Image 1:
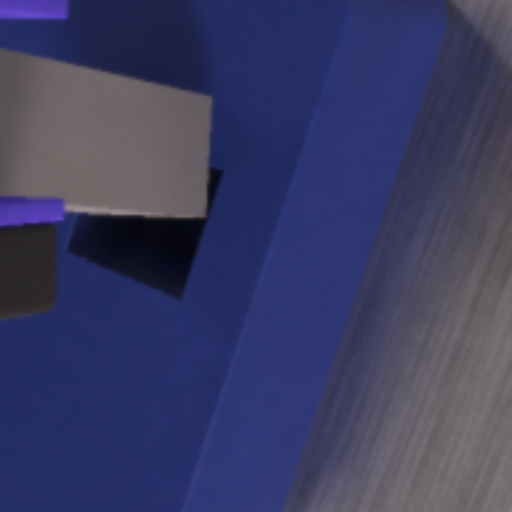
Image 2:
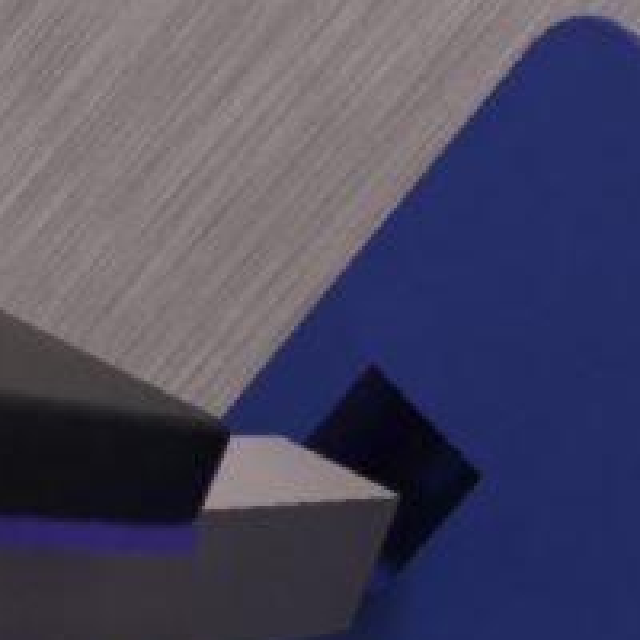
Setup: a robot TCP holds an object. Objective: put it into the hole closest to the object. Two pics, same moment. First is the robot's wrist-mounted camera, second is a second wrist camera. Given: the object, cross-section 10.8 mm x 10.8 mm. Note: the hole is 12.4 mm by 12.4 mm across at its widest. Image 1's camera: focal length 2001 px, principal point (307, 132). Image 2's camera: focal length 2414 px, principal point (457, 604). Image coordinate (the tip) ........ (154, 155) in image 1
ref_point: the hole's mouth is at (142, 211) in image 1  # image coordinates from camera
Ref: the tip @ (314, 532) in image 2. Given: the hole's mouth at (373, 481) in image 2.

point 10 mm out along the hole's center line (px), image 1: (92, 216)
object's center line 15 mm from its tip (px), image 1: (74, 143)
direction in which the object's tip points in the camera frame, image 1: [0.37, 0.08, 0.92]
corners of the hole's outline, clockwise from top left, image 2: (372, 364), (482, 477), (374, 599), (269, 486)
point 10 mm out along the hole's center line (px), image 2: (312, 472)
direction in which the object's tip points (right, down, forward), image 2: [0.42, -0.07, 0.90]
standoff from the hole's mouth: 1.8 mm
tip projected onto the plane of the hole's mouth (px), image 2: (325, 533)
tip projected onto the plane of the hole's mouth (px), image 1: (162, 155)
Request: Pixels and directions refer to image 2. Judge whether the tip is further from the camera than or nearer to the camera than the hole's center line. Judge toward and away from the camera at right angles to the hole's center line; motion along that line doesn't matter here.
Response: further
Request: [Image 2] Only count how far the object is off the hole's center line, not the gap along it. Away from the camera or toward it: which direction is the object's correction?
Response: Toward the camera.
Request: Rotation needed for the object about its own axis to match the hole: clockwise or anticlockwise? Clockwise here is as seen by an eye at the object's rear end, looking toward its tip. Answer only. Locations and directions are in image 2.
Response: clockwise
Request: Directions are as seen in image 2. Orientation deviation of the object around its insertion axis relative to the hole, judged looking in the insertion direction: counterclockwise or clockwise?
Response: counterclockwise
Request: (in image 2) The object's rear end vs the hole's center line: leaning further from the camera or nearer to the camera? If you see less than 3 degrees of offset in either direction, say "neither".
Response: neither
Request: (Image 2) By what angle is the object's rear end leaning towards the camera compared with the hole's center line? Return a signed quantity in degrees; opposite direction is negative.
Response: -0.7
